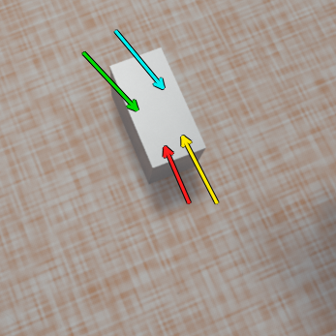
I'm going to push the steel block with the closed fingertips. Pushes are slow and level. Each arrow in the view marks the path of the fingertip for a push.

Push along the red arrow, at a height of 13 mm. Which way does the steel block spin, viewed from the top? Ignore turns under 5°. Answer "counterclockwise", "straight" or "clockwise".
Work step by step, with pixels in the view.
The push goes from (188, 202) to (165, 147).
In the view, it goes mostly up.
The center of mass is at (154, 118).
The push's line passes through the center of mass.
Pushing up, through the center of mass, slides it with almost no turn.
Answer: straight
